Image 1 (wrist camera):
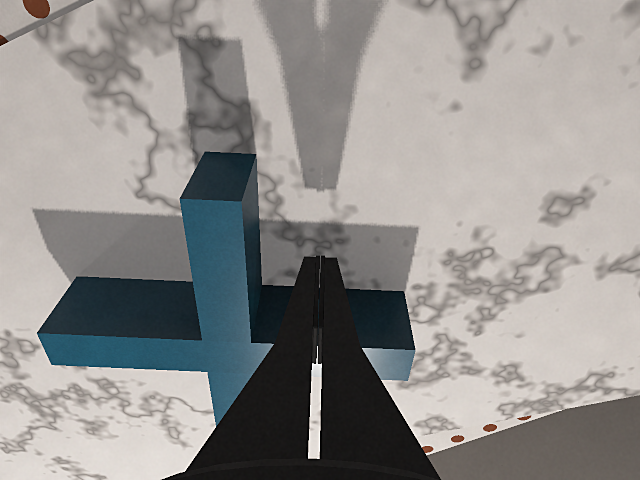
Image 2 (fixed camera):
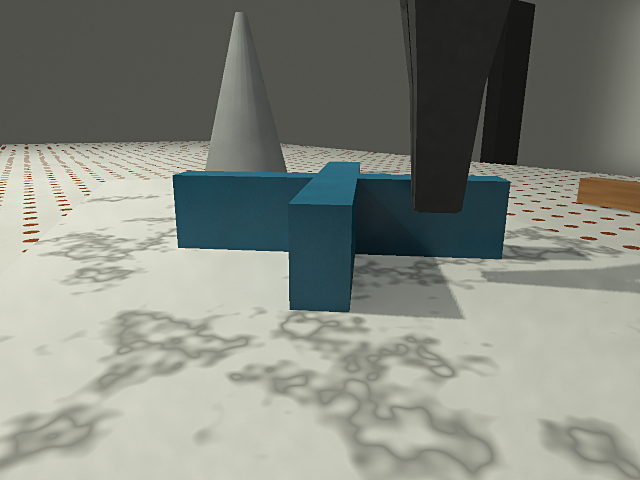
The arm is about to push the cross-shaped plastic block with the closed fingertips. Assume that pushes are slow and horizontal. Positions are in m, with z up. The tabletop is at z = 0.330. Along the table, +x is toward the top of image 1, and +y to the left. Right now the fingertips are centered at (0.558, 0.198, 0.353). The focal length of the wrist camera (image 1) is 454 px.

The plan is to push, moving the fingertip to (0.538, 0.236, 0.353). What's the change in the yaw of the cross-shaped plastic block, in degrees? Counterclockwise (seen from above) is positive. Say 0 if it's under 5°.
13
